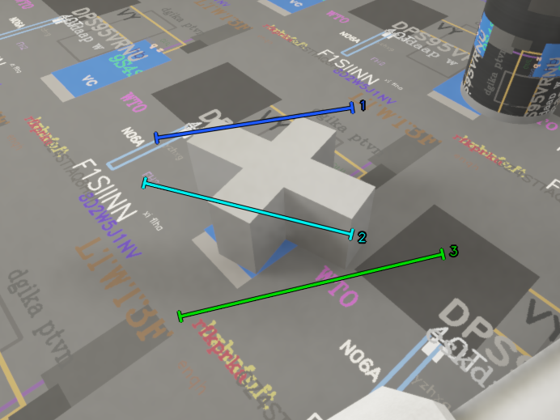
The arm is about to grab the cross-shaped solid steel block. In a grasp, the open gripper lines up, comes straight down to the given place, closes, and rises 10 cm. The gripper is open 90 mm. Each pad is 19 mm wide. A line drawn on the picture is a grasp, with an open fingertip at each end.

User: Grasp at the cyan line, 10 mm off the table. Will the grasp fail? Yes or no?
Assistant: Yes
